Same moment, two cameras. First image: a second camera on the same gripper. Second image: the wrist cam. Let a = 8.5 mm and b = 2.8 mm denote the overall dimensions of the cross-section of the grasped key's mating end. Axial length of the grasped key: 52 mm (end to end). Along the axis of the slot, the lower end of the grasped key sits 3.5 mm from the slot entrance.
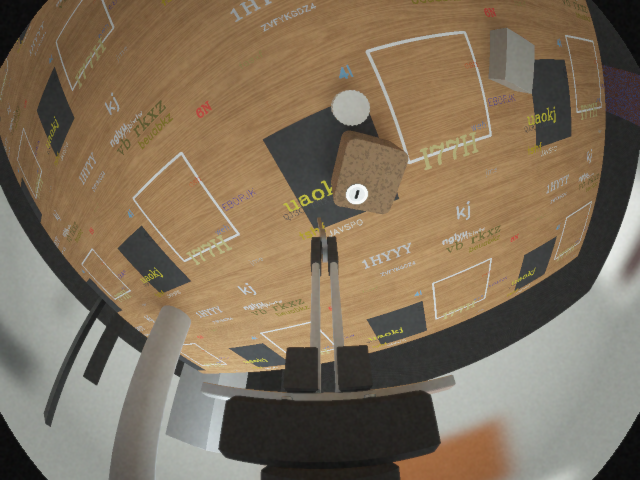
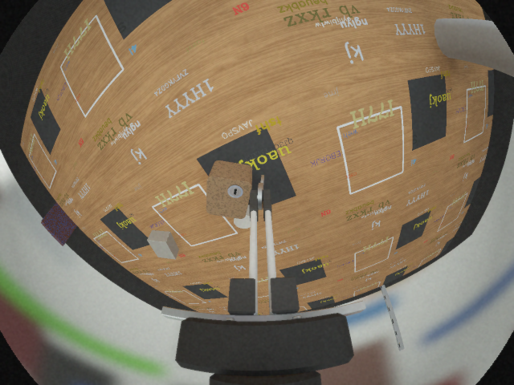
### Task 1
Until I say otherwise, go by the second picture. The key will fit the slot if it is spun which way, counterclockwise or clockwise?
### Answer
clockwise
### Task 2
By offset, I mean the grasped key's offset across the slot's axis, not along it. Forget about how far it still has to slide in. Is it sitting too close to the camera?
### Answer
Yes
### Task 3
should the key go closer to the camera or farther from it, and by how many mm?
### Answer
farther from the camera, 26.8 mm
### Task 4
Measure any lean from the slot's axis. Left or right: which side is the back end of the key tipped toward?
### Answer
Left
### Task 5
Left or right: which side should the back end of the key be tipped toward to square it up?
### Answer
Right
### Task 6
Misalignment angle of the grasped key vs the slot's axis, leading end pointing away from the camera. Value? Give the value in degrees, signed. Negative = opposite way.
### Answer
0.6
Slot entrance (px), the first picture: [357, 194]
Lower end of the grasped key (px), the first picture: [319, 219]
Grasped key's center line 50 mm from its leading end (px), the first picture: [325, 255]
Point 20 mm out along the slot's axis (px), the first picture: [360, 204]
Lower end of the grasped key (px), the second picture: [262, 176]
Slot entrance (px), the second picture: [235, 191]
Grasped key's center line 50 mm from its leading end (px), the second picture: [259, 204]
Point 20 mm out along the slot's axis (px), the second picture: [233, 201]
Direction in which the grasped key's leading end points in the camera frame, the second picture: [0.08, -0.58, 0.81]
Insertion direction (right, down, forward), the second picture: [-0.01, -0.60, 0.80]
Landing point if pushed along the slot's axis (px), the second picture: [262, 174]
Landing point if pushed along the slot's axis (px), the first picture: [319, 217]
